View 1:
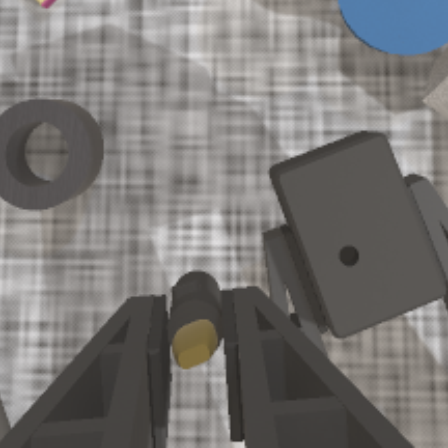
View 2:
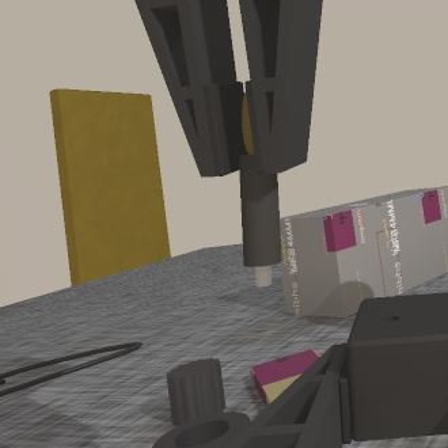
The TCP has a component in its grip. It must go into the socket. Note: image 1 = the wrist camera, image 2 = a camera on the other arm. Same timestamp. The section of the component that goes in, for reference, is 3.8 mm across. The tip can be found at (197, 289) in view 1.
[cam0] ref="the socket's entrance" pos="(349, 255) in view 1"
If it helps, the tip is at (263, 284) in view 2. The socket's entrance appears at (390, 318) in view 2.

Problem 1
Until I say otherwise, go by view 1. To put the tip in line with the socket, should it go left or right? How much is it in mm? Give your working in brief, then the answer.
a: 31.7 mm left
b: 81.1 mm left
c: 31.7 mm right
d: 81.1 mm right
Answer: Tip at (197, 289), socket at (349, 255)
Gap along the axis ≈ 8.8 mm
Pushed straight in, it lands at (197, 281)
Its miss has a component of 151.5 px left
Scale that way ≈ 4.78 px/mm
Offset = 151.5 / 4.78 = 31.7 mm
Answer: c
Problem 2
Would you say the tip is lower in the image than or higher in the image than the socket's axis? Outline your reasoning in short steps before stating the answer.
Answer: Tip at (197, 289), socket at (349, 255)
Gap along the axis ≈ 8.8 mm
Pushed straight in, it lands at (197, 281)
Its miss has a component of 25.0 px down in the image
Scale that way ≈ 5.04 px/mm
Offset = 25.0 / 5.04 = 5.0 mm
Answer: lower
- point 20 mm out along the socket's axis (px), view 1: (365, 272)
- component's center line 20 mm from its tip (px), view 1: (196, 312)
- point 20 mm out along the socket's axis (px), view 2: (385, 235)
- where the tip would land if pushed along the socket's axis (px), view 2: (265, 320)
